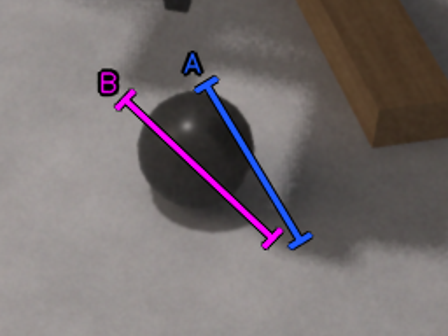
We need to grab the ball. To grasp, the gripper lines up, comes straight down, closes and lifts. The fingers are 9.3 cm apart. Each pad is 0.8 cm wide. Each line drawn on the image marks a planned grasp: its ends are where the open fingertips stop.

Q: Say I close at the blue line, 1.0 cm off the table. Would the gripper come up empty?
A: Yes.
